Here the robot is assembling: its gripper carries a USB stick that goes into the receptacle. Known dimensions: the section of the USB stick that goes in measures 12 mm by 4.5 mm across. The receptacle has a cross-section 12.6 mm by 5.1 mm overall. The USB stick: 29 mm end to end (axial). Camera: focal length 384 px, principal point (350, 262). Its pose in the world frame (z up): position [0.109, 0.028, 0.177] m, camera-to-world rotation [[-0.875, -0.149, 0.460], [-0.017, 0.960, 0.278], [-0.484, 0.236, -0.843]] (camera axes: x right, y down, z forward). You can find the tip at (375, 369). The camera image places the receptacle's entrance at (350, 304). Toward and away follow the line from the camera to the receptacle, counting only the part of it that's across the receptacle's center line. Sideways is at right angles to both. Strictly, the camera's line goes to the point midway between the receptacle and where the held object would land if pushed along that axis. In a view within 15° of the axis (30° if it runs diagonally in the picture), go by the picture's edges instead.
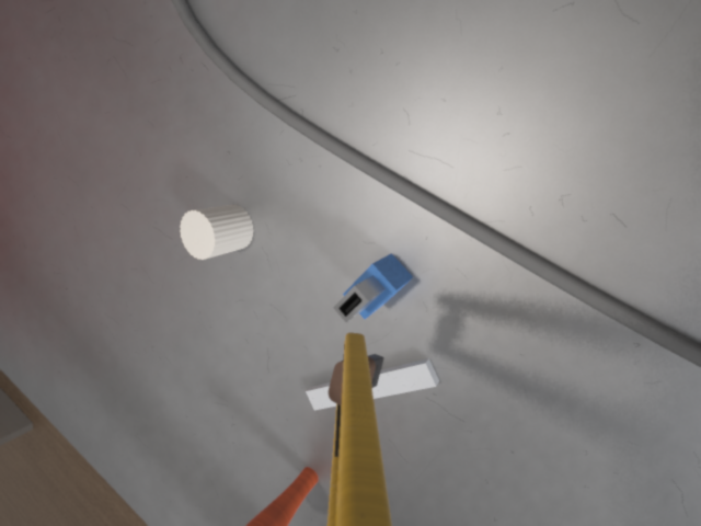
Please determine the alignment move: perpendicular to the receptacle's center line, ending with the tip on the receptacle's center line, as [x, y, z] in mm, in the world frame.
[19.4, -19.0, 0.0]
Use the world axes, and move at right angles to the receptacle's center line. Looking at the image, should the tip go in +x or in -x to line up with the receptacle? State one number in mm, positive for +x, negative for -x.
19.4
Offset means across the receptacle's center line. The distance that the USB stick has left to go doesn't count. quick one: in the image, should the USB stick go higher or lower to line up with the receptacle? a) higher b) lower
a
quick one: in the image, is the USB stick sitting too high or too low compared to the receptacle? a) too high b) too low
b
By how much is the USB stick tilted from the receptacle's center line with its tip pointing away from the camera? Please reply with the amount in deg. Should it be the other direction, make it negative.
15
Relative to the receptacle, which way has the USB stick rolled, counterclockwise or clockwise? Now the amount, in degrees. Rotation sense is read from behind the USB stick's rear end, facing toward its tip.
counterclockwise, 36 degrees
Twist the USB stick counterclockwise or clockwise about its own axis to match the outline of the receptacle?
clockwise
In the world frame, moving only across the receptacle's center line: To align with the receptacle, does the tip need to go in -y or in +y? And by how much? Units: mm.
-y, 19.0 mm
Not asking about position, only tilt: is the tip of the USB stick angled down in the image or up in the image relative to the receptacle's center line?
down
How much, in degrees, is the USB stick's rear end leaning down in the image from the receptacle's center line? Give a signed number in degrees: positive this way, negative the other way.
-12
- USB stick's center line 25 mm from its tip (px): (346, 381)
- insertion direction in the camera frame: [0.48, -0.24, 0.84]
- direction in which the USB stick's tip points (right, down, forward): [0.45, 0.09, 0.89]
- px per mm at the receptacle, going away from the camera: 1.9
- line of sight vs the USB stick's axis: 25 degrees
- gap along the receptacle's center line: 13.4 mm
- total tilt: 19 degrees
